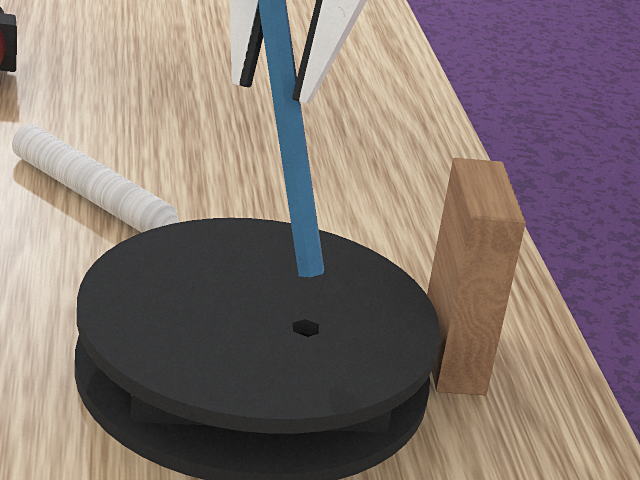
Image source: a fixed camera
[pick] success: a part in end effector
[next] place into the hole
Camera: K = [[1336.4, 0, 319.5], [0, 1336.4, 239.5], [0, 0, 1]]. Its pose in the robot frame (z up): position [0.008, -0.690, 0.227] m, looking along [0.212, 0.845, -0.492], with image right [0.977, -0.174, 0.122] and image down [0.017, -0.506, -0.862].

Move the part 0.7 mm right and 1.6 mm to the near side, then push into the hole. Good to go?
No. Tilt the part's rear end 16° right and 14° to the near side, pivoting on its tip. Turn it 12° counterclockwise, as seen from its rear end. Then make that move, and push it straight in.
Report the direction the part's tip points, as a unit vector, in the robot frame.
[0.21, -0.29, -0.94]
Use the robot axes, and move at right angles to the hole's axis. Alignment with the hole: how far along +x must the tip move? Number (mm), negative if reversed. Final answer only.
0.3
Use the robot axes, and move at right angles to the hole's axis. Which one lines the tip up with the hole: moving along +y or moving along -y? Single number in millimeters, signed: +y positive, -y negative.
-1.7
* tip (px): (311, 273)
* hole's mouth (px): (306, 327)
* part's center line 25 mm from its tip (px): (298, 184)
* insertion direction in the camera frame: [-0.12, 0.86, 0.49]
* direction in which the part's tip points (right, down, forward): [0.14, 0.96, 0.26]
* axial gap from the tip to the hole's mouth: 17.0 mm
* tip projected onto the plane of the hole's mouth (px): (304, 324)
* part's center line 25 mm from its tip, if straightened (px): (322, 192)
